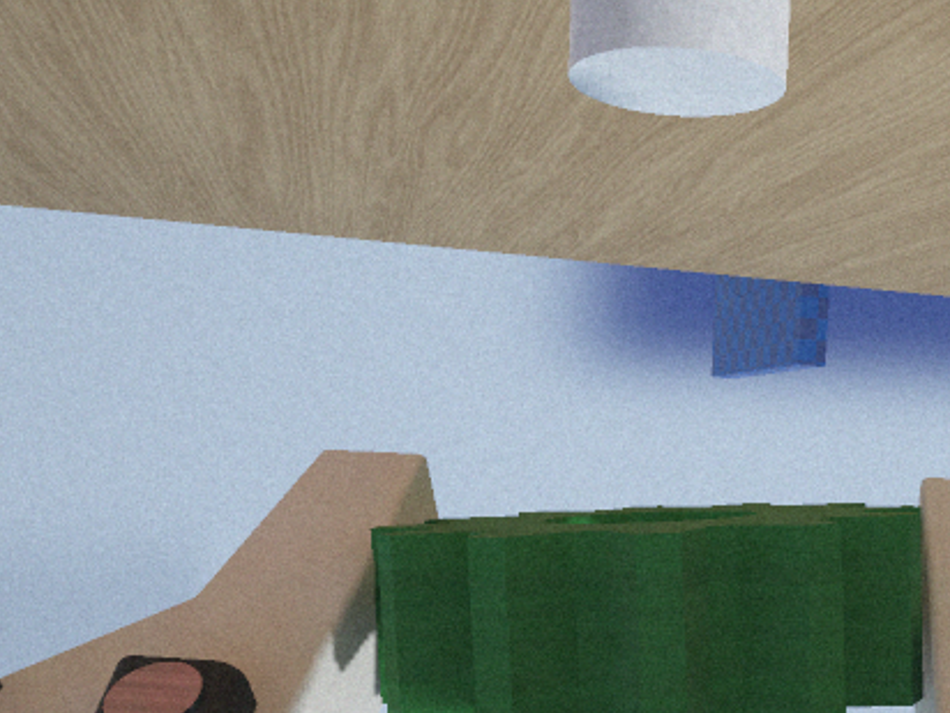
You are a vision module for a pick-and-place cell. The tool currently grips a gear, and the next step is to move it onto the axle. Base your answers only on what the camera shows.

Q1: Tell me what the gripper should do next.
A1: Swing the gear's tail end 5° left, pivoting on its leading end. Move the gear 0.6 mm right and 0.6 mm away from the camera. Then push it straight on.

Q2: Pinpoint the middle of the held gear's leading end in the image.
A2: [650, 516]

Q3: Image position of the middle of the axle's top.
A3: [677, 84]

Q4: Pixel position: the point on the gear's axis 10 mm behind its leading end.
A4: [656, 674]

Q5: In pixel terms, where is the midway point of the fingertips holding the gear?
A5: [672, 523]

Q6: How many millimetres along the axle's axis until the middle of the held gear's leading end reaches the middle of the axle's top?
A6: 26.3 mm

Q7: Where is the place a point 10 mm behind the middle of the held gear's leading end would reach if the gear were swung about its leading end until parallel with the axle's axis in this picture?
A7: [644, 674]

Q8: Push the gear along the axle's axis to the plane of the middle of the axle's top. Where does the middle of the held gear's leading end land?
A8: [667, 81]
